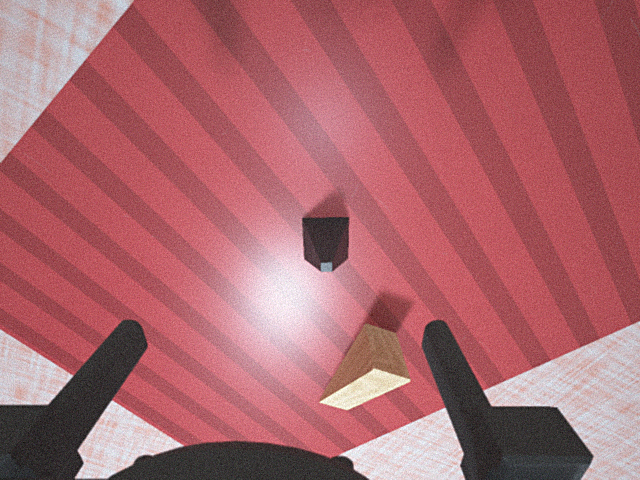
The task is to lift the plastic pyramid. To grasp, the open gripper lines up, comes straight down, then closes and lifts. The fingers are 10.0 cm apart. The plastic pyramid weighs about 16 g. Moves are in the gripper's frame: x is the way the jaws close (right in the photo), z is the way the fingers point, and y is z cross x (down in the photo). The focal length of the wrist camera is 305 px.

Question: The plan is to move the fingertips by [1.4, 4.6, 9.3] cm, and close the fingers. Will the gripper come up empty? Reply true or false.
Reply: true

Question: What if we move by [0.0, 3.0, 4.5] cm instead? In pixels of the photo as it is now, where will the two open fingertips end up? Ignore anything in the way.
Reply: [204, 317] and [389, 317]

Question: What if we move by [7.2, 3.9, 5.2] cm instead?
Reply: [335, 321] and [510, 321]
